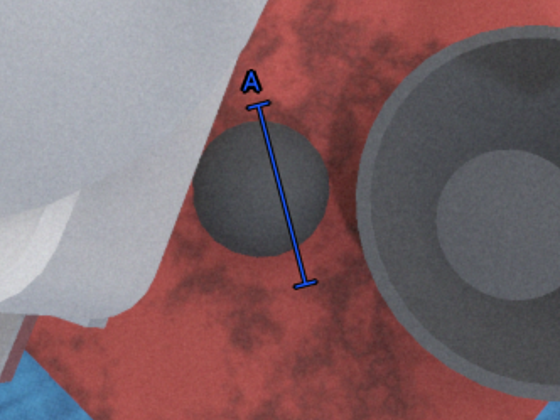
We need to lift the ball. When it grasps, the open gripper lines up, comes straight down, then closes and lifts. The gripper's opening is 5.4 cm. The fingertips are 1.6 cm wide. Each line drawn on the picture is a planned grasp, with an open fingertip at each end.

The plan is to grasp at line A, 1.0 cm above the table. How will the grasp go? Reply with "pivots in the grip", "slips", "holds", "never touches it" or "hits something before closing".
holds
